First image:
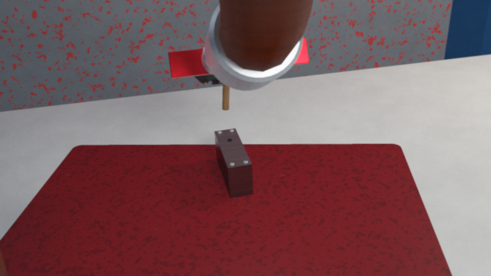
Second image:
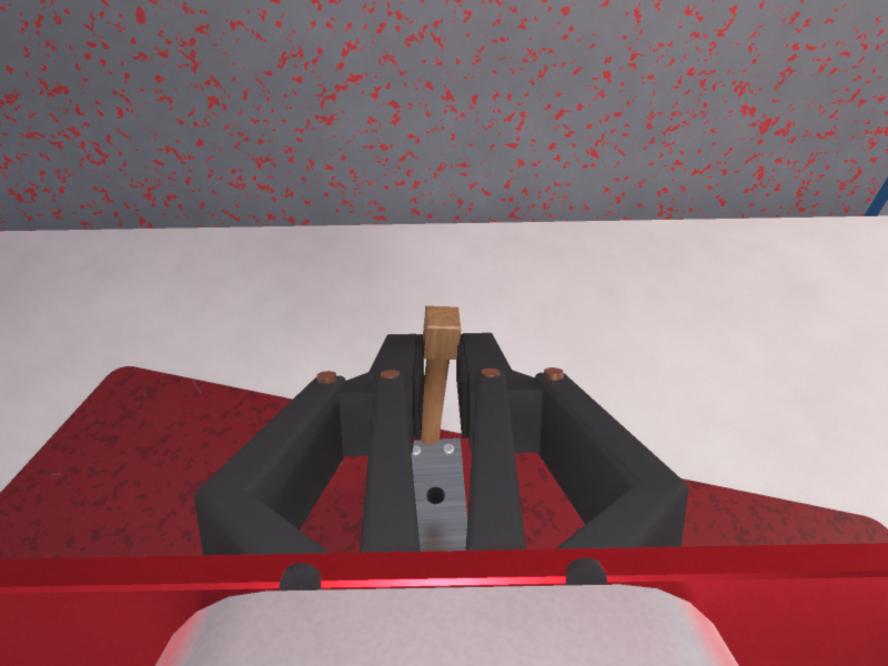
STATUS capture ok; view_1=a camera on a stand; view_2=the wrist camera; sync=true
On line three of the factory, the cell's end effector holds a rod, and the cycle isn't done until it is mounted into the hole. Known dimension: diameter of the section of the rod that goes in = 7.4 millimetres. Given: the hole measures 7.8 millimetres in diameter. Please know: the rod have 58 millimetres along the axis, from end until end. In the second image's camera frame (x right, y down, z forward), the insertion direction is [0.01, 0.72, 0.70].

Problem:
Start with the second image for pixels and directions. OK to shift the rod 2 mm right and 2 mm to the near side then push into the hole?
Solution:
No. Swing the rod's top 5.6 deg left and 2.3 deg to the near side, pivoting on its tip. Then make that move, and guide it straight in.
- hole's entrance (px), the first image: (229, 140)
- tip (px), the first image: (225, 109)
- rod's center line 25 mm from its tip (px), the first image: (226, 87)
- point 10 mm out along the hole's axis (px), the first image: (229, 132)
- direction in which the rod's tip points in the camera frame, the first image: [-0.04, 0.91, 0.42]
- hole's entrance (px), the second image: (435, 495)
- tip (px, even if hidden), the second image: (428, 437)
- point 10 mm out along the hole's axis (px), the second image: (435, 482)
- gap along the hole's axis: 37 mm
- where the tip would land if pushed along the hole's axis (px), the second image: (431, 490)
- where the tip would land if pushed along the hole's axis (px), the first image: (227, 139)
